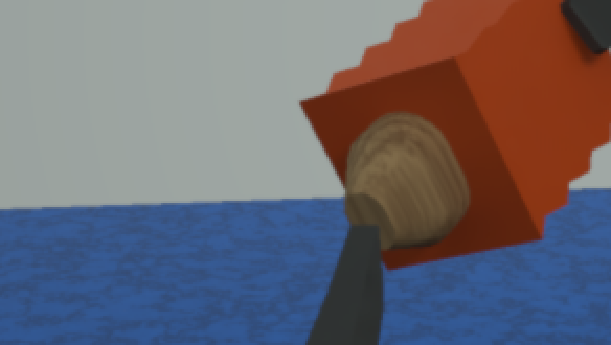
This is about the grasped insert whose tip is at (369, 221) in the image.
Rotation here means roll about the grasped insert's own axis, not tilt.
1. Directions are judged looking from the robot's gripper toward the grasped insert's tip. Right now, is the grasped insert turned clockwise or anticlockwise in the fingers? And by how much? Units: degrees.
16° anticlockwise
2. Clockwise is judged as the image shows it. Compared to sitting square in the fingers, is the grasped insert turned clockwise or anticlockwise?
clockwise
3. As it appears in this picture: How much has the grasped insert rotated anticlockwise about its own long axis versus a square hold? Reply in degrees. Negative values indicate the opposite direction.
-16
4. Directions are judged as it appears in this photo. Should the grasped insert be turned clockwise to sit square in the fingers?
no
